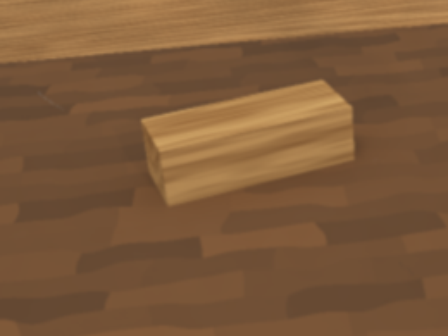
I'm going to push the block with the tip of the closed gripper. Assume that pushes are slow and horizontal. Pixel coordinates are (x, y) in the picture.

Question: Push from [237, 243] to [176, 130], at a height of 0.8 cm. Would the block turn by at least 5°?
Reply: Yes.
